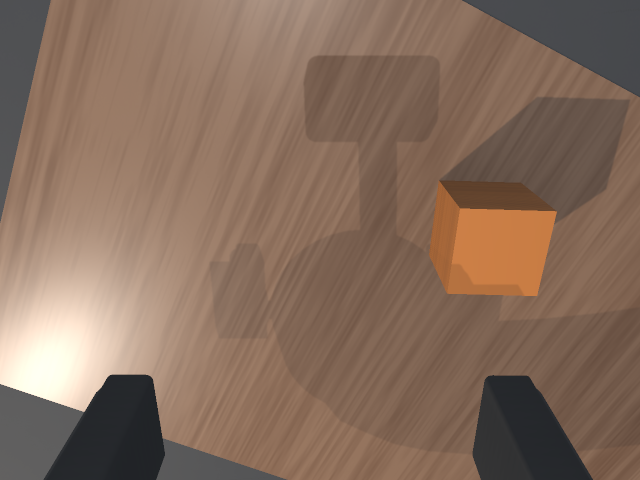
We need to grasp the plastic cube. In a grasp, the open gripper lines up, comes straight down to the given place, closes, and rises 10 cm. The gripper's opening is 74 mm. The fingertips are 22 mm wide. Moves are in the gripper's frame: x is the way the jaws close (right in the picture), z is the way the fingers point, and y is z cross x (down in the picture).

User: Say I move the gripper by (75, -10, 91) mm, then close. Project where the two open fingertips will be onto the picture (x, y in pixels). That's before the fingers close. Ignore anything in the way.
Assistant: (415, 229) and (603, 229)

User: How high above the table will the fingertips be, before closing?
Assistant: 43 mm

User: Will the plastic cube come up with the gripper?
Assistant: No
